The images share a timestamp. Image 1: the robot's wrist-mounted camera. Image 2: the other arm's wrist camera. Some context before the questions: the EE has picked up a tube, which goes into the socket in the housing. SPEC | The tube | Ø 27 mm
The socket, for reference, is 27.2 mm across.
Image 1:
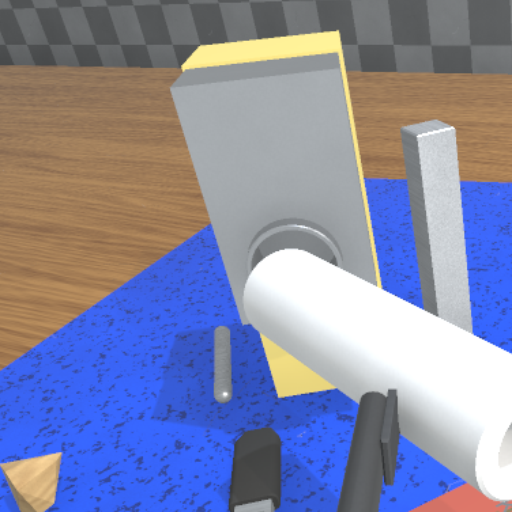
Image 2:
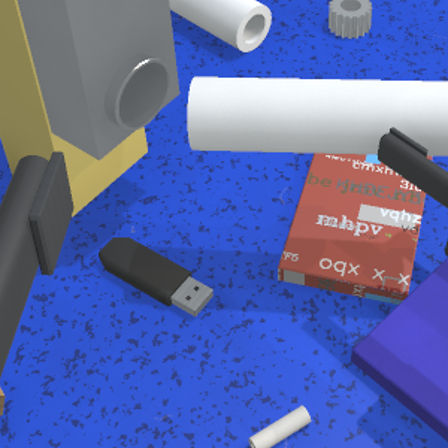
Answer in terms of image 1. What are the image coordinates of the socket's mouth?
x=295, y=269
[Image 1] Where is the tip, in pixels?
x=287, y=294
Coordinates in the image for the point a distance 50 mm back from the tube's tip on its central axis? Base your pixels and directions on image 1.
x=388, y=355
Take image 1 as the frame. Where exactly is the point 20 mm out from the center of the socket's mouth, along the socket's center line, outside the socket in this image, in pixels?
x=292, y=299
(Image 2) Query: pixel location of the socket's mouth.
x=144, y=95
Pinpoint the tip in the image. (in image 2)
x=194, y=113
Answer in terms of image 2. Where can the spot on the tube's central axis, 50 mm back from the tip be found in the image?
x=330, y=116
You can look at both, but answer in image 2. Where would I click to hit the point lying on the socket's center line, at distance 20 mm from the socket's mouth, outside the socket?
x=184, y=116
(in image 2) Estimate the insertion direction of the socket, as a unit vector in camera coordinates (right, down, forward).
[-0.82, -0.39, 0.42]
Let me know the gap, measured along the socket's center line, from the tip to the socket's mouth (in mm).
25 mm
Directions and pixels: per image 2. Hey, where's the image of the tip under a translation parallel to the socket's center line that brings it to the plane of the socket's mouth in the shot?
x=142, y=86
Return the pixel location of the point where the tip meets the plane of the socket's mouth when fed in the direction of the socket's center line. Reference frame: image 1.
x=291, y=257
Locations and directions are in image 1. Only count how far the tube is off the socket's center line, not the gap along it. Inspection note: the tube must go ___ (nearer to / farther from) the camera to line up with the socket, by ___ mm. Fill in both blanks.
Farther from, 4 mm
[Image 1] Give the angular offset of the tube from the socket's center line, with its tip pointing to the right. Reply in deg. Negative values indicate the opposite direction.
-29
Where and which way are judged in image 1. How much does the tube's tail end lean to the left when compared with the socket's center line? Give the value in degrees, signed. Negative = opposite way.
-29
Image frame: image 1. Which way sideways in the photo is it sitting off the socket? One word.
left
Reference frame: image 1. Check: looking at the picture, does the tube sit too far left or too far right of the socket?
Too far left
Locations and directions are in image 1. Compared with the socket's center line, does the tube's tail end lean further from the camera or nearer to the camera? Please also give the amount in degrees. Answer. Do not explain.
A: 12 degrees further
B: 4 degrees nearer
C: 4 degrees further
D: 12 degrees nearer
D
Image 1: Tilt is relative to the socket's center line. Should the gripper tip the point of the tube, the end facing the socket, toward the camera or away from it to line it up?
Toward the camera
